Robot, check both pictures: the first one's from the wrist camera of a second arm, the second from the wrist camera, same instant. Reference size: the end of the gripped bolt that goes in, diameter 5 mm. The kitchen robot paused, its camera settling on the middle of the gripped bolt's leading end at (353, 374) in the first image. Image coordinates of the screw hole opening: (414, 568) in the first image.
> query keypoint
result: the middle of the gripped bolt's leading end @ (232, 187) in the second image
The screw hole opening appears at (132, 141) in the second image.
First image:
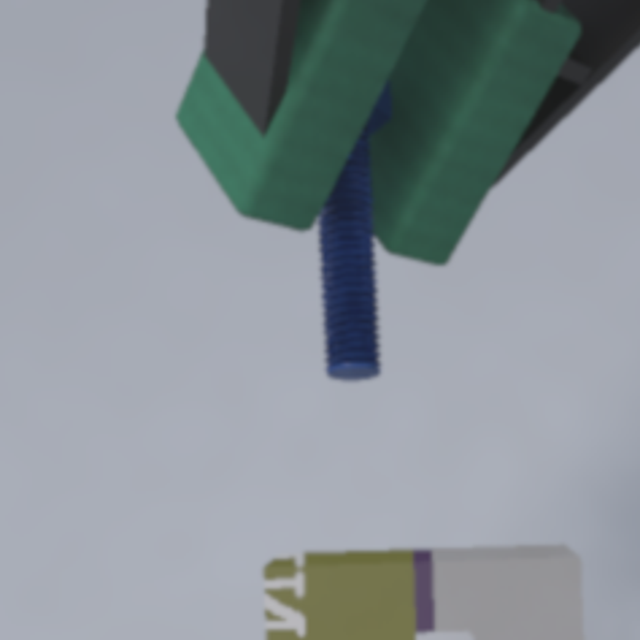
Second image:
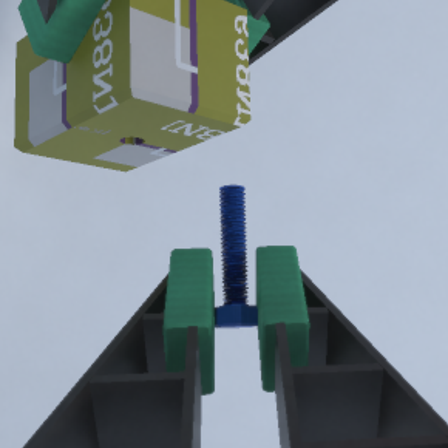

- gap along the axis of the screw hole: 15 mm
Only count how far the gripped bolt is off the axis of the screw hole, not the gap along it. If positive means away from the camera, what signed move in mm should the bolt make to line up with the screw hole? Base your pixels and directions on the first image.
+26 mm
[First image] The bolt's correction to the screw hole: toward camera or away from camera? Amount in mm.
Away from camera, 26 mm.
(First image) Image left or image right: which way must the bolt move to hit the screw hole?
Image right
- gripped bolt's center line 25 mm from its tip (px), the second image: (236, 321)
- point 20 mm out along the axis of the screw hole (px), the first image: (407, 379)
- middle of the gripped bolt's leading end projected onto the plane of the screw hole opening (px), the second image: (229, 112)
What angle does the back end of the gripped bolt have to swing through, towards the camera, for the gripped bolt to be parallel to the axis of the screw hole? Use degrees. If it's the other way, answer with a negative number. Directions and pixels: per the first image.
+1
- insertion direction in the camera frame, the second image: [-0.04, -0.98, 0.17]
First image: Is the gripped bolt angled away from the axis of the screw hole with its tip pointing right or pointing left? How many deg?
right, 1°
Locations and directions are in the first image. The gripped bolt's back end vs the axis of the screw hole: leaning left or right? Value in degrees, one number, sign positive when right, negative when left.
-1
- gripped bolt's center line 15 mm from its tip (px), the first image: (344, 202)
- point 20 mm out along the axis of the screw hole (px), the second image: (133, 234)
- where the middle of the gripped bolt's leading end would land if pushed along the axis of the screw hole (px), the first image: (360, 545)
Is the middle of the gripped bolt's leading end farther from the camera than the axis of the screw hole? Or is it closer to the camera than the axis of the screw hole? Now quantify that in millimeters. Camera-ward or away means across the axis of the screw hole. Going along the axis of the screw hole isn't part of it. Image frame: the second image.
closer, 18 mm
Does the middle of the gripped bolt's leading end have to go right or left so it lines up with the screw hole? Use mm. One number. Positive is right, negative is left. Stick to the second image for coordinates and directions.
-19
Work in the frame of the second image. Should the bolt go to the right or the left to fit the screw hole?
It should go to the left.
